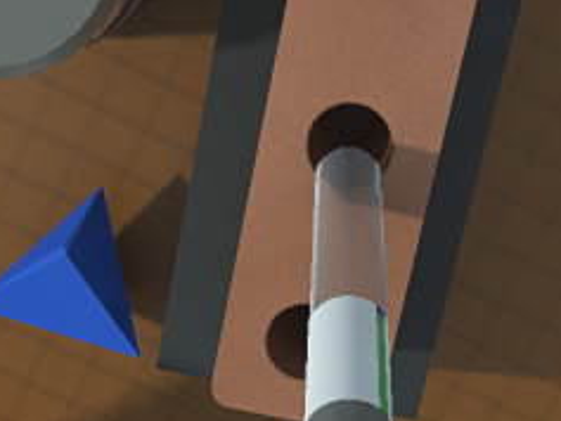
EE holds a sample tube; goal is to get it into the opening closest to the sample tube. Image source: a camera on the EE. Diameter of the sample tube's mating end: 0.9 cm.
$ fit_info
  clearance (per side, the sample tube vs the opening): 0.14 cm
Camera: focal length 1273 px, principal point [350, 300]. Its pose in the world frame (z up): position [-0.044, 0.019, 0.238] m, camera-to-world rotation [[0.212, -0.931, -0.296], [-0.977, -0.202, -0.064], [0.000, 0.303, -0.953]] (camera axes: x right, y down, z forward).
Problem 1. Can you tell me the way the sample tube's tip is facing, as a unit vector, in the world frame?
[0.28, 0.06, -0.96]

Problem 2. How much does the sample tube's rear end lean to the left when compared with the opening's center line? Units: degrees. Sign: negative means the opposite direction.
0

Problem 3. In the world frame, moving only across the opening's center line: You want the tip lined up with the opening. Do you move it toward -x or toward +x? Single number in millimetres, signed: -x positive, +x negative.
-3.5

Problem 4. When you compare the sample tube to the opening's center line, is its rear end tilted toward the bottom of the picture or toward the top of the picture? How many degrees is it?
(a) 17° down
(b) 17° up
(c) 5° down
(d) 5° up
a

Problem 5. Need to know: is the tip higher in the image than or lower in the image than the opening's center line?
Lower

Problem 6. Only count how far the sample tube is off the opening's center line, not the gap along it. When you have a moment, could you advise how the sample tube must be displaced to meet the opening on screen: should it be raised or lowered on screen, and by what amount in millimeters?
Raised, 3.6 mm

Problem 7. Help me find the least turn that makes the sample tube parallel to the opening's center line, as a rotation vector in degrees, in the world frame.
[-4, 16, 0]

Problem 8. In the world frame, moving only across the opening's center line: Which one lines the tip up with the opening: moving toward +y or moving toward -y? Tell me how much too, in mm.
+y, 0.5 mm
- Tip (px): [348, 173]
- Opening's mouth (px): [350, 146]
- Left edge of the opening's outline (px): [307, 146]
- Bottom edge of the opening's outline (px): [350, 187]
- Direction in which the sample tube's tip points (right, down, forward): [0.00, -0.57, 0.82]

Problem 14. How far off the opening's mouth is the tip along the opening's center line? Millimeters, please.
Can't tell exactly from nearly end-on: roughly 0 to 13 mm. A side view would settle it.
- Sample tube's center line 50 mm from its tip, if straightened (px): [347, 276]
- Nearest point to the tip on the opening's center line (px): [350, 147]
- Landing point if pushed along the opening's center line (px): [348, 171]
